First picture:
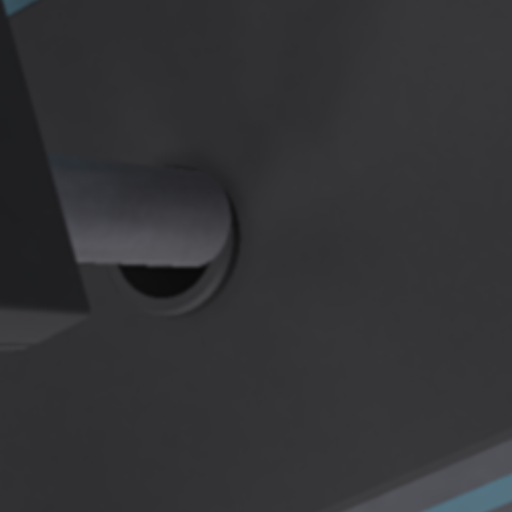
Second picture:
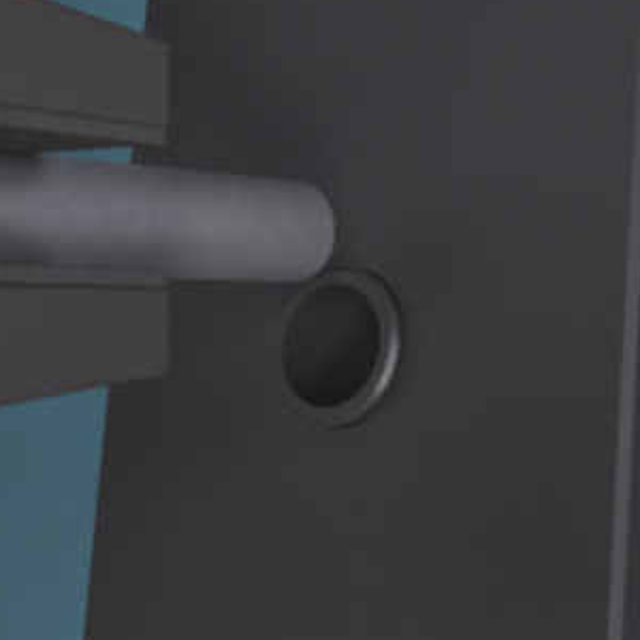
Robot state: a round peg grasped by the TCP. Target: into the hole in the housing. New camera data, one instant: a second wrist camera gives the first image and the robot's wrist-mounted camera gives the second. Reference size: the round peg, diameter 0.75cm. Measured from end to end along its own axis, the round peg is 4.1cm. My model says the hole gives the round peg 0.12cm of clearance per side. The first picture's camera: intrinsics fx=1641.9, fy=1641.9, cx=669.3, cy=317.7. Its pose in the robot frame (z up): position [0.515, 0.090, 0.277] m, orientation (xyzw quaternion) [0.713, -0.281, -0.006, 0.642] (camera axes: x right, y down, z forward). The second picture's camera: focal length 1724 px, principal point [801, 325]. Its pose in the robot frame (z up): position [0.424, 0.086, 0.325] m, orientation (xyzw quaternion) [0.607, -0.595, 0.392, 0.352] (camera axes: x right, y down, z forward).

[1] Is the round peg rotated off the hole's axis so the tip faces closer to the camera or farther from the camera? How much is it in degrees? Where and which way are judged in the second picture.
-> Farther, 2°

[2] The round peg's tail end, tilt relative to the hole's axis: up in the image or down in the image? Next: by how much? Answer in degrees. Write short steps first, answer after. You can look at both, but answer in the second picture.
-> Tip at [305, 232]
20 mm back along its center line: [88, 217]
If it were straight, that would be at [90, 169]
The difference has a component of 47.0 px down in the image
At about 15.41 px/mm, that's 47.0 / 15.41 = 3.0 mm
Its tail end leans asin(3.0 / 20) = 9° that way, so its tip points up in the image
Answer: Down, 9°

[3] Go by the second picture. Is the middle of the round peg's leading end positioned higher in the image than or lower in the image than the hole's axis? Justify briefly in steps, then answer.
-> Tip at [305, 232], hole at [330, 345]
Gap along the axis ≈ 6.1 mm
Pushed straight in, it lands at [360, 248]
Its miss has a component of 101.3 px up in the image
Scale that way ≈ 12.79 px/mm
Offset = 101.3 / 12.79 = 7.9 mm
Answer: Higher
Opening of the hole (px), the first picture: [164, 240]
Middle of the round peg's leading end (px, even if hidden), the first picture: [202, 219]
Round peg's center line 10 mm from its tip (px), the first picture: [107, 211]
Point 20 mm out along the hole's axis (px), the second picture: [128, 302]
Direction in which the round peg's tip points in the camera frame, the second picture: [0.45, 0.00, 0.90]
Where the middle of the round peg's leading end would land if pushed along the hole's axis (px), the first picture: [246, 228]
